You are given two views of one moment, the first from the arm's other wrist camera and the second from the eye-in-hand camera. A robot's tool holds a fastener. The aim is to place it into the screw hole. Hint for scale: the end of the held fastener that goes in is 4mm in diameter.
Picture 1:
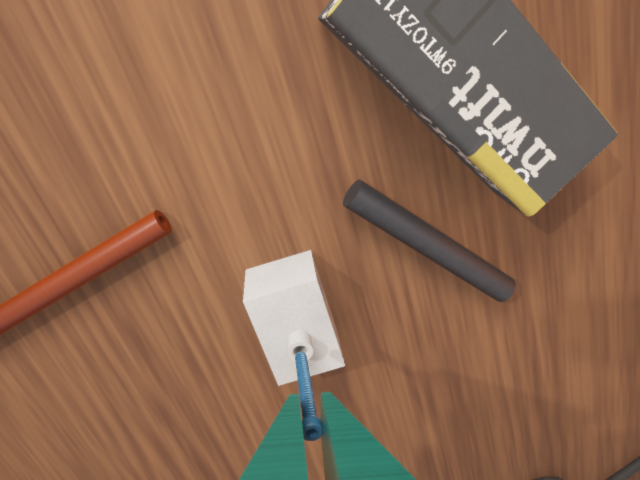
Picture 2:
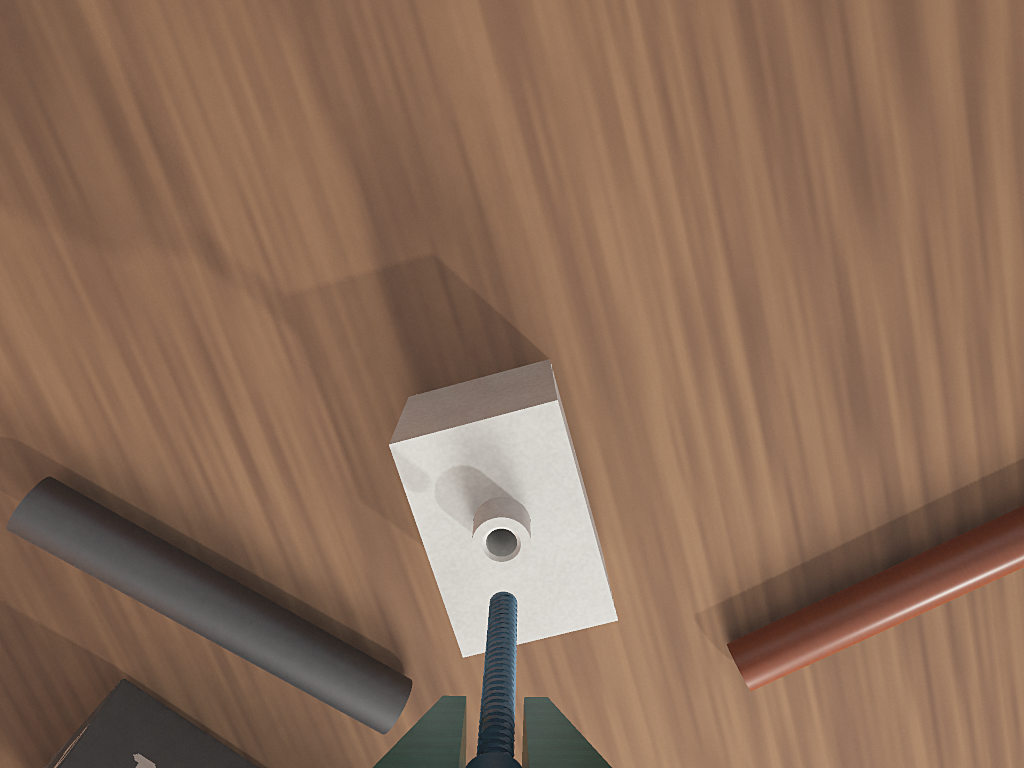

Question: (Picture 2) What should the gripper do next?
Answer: Shift the fastener 4.6 mm to the near side. Then push it straight in.
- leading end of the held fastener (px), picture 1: (300, 356)
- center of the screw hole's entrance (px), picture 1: (300, 352)
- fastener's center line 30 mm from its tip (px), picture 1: (310, 426)
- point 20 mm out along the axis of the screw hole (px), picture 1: (304, 393)
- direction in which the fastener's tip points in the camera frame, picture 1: [-0.13, -0.39, 0.91]
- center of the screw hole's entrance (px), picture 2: (501, 544)
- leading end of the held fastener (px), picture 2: (503, 602)
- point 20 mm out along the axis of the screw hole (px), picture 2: (499, 625)
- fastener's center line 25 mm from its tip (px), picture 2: (496, 740)
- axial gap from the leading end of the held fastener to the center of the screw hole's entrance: 8.0 mm
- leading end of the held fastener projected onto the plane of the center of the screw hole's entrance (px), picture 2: (504, 572)
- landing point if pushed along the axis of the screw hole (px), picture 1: (299, 341)
